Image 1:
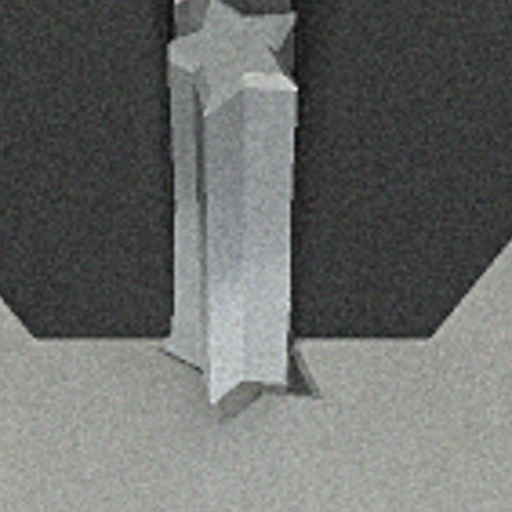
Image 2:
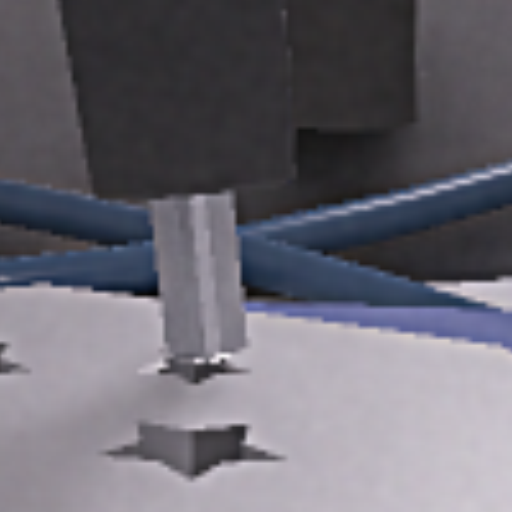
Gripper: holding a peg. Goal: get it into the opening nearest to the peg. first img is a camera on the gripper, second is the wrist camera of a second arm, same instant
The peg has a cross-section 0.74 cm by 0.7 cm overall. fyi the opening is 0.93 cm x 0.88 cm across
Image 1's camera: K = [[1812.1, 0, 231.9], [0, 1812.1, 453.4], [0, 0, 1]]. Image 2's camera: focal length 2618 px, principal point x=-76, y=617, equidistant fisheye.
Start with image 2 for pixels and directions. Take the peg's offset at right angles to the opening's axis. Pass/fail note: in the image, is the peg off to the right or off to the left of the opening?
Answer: Off to the right
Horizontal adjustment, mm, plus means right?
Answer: -1.2 mm
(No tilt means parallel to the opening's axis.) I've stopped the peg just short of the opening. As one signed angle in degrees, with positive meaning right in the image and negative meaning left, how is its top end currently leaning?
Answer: -7°
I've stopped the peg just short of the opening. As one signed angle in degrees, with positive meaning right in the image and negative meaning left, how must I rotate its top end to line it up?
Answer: 7°
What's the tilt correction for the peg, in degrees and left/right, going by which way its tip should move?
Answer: 7° left
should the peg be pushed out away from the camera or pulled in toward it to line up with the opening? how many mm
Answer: pushed out away from the camera, 1.0 mm
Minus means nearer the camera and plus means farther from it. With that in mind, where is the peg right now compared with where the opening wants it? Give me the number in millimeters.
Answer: -1.0 mm
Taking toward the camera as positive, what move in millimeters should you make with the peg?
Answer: -1.0 mm
